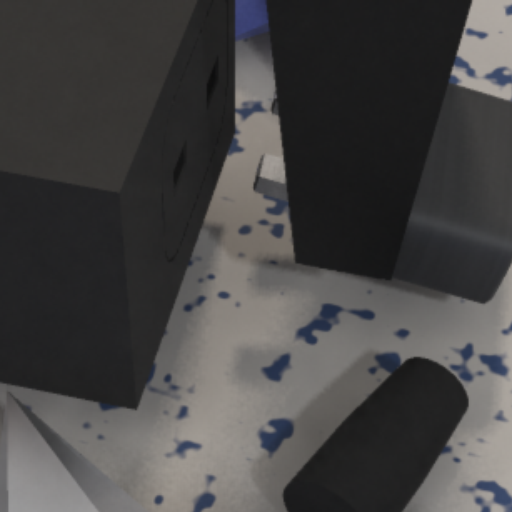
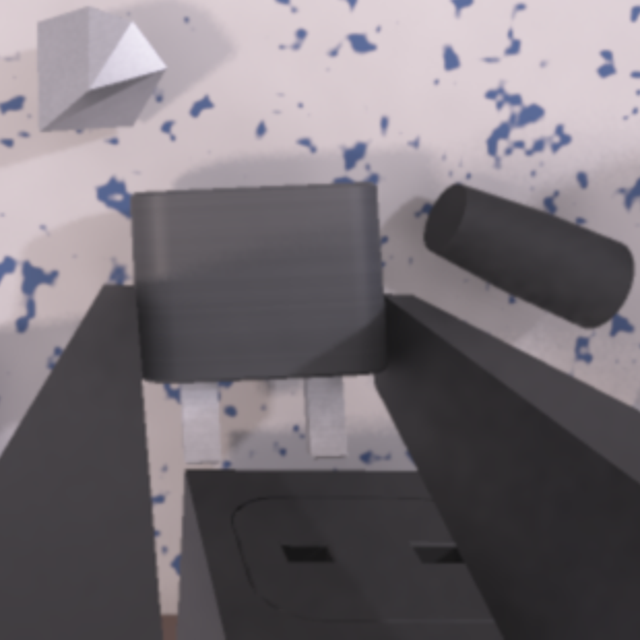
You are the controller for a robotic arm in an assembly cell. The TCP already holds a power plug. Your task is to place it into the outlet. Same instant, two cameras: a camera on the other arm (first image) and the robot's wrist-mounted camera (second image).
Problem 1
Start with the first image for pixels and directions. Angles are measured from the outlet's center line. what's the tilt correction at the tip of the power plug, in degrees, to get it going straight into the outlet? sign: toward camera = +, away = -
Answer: -12°

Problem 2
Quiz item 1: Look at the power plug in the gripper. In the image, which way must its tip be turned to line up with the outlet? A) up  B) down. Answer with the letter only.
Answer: B

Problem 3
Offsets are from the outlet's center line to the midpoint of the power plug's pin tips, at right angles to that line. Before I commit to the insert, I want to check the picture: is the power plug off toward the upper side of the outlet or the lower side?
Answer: It's off toward the upper side in the picture.

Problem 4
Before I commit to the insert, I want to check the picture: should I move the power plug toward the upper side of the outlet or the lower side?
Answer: Move it toward the lower side in the picture.

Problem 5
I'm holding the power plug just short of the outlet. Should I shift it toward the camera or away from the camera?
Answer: I should shift it toward the camera.
